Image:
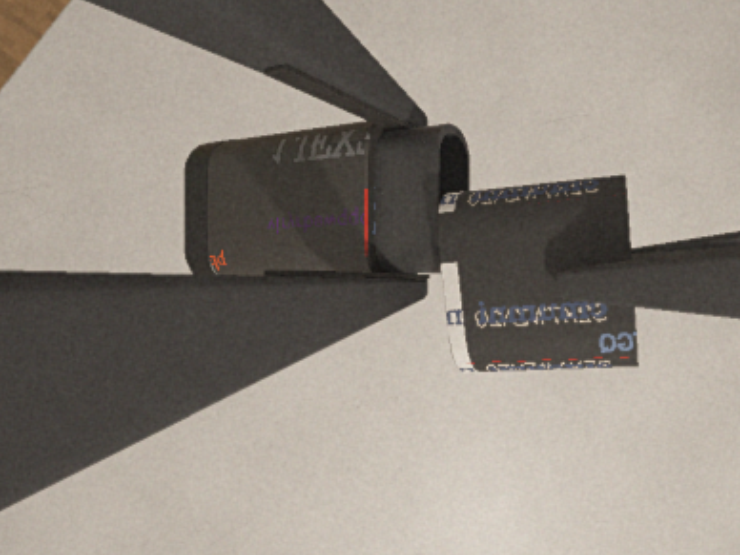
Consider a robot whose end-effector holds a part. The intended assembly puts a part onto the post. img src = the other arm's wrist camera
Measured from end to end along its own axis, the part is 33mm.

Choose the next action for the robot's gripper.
Tilt the part's tail end 3° toward the bottom of the picture and 10° toward the viewer, pivoting on its leading end. Roll it 9° clockwise, as seen from its tail end. Move the part 16.8 mm toward the top of the picture and 4.9 mm away from the viewer. Then slide it straight on.
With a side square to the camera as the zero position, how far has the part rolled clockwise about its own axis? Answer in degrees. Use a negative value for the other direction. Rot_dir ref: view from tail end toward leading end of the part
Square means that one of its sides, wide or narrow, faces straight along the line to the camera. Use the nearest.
-7
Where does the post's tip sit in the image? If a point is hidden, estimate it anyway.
[454, 199]
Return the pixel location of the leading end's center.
[458, 283]
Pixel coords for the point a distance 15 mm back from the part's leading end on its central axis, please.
[533, 278]
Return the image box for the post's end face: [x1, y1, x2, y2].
[437, 123, 470, 273]
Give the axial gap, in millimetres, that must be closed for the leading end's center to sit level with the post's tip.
2.6 mm
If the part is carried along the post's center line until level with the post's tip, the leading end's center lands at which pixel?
[446, 283]
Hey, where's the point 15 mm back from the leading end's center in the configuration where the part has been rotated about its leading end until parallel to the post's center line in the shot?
[529, 283]
